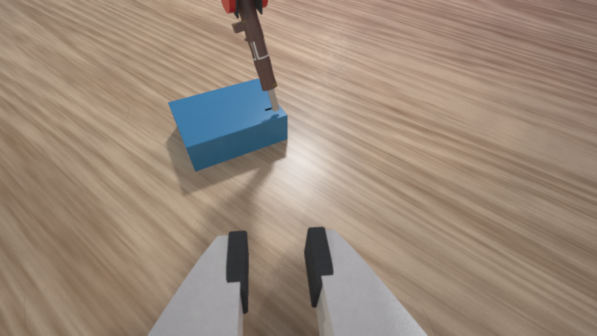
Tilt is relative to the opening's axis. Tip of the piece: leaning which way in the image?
Right
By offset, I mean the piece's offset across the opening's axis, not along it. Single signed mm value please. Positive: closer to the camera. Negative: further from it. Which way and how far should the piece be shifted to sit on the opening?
-4.1
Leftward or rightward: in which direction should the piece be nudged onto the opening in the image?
Leftward
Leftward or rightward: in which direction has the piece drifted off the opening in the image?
Rightward
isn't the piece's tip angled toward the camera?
yes
